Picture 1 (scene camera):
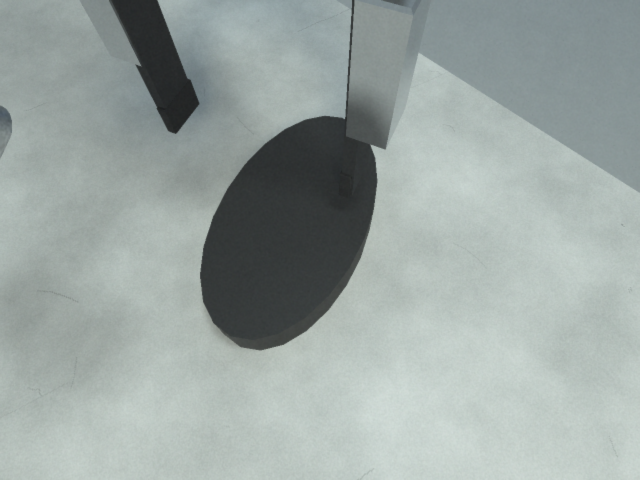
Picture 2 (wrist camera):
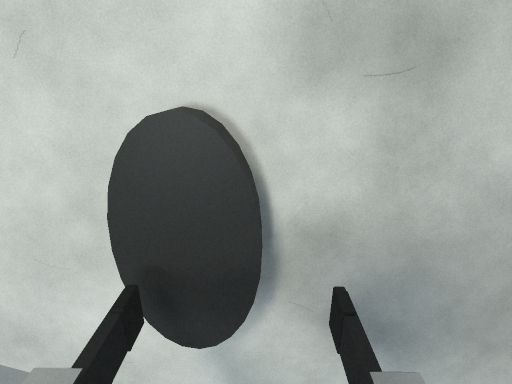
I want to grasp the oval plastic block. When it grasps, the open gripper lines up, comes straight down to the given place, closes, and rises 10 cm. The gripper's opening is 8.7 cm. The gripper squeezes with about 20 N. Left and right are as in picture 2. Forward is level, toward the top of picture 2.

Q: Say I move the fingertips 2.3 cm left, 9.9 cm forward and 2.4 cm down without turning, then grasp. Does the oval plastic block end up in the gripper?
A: No

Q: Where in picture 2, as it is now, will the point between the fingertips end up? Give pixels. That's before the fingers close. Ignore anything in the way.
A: [178, 75]

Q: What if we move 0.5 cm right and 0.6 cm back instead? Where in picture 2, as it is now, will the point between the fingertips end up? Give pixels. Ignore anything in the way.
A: [246, 315]
